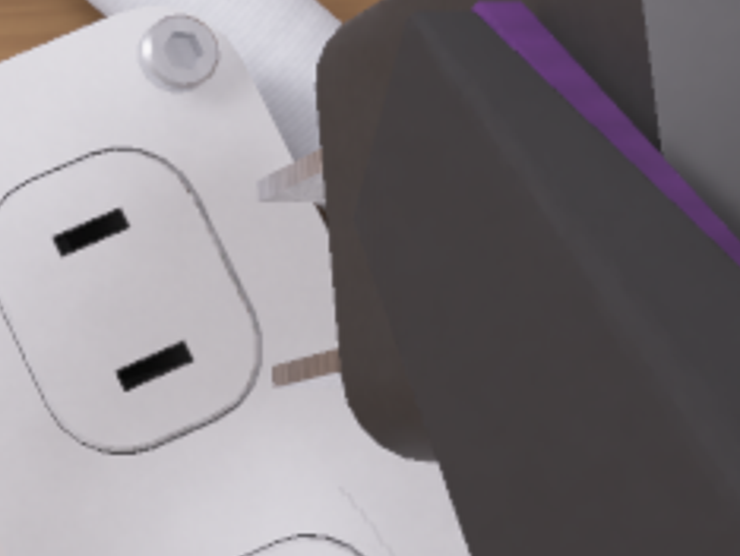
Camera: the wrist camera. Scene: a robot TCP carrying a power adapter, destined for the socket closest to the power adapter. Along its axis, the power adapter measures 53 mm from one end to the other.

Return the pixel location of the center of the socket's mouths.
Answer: (122, 298)
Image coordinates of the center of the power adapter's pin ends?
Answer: (307, 284)
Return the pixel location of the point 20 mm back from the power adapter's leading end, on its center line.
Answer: (460, 230)
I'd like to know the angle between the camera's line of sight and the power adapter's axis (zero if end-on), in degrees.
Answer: 26
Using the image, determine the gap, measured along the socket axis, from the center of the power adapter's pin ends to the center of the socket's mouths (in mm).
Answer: 35.5
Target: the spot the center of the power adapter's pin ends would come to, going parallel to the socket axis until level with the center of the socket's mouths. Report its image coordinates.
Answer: (139, 337)
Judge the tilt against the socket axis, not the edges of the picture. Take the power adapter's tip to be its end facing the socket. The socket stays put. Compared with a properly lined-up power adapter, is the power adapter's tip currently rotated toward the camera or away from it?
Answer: The tip is rotated 2° toward the camera.
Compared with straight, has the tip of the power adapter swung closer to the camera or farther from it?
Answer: closer
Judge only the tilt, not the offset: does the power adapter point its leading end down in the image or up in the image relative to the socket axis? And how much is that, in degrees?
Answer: 1 deg down
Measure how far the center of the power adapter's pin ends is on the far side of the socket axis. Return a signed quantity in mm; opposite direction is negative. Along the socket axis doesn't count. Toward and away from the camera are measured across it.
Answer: 0.1
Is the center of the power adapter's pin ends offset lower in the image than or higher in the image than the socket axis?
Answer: lower
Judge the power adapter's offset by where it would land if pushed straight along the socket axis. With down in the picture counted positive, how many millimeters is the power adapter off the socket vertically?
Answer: 3.6 mm
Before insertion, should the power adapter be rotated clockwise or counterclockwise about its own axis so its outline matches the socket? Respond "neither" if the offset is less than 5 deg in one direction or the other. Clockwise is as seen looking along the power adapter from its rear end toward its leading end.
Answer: counterclockwise
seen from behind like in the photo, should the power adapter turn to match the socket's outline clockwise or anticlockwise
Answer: anticlockwise
